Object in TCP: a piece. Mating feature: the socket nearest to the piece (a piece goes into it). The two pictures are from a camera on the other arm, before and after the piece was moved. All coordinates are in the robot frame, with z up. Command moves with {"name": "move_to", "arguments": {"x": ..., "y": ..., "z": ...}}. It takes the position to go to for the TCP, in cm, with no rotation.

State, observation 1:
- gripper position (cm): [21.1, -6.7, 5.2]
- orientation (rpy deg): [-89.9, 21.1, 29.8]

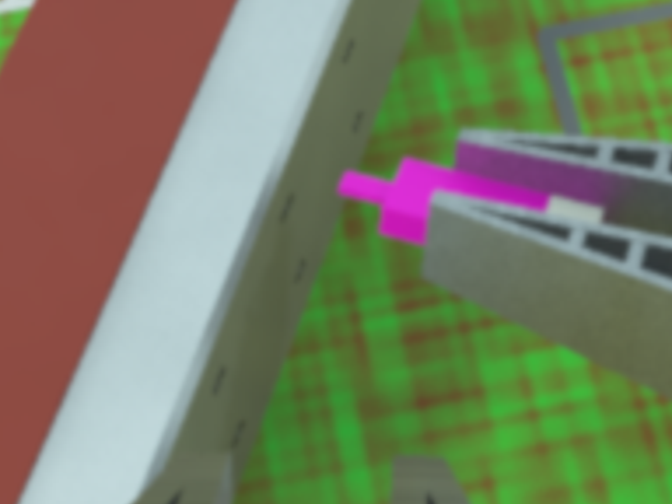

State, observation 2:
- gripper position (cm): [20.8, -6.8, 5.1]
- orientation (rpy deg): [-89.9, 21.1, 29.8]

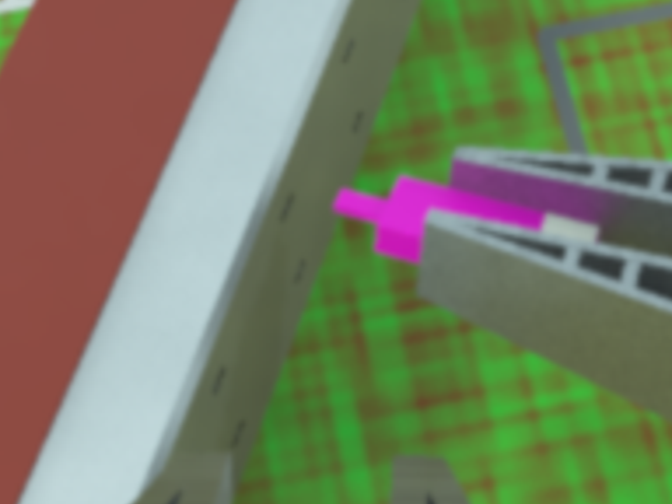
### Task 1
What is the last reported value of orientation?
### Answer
[-89.9, 21.1, 29.8]
